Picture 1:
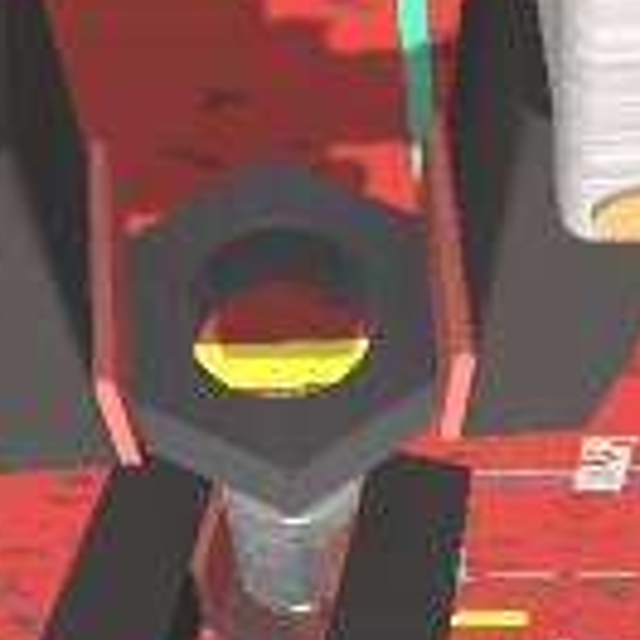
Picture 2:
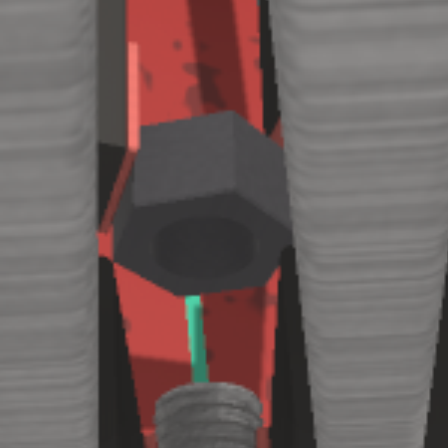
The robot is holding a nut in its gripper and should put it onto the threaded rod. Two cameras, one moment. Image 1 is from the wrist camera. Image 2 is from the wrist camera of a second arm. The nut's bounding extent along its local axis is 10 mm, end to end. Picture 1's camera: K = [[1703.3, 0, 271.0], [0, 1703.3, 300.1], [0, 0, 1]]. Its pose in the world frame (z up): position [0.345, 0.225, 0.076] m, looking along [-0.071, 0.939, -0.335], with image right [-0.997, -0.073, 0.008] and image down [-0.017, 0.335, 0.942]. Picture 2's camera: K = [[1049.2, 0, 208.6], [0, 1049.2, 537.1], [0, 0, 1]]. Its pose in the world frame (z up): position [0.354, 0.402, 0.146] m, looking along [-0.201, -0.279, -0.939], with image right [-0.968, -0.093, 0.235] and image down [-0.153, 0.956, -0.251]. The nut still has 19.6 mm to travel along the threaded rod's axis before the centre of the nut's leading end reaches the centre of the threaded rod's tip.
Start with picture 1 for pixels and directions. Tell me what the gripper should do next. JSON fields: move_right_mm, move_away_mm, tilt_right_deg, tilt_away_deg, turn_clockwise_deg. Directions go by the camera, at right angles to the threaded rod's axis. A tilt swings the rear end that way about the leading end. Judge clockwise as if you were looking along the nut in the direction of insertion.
{"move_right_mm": 0.0, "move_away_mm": 0.1, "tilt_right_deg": 0, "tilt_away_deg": 0, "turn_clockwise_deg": 0}
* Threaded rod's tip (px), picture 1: (288, 453)
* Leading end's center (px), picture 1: (283, 364)
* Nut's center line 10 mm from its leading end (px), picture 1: (279, 307)
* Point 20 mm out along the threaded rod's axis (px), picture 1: (282, 361)
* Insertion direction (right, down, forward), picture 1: [0.03, 0.40, 0.92]
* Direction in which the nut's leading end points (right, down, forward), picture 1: [0.03, 0.40, 0.92]
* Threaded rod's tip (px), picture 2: (208, 404)
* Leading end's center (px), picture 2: (204, 249)
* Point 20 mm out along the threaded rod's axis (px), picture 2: (204, 246)
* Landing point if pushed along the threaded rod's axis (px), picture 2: (208, 404)
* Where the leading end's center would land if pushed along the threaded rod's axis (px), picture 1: (289, 454)
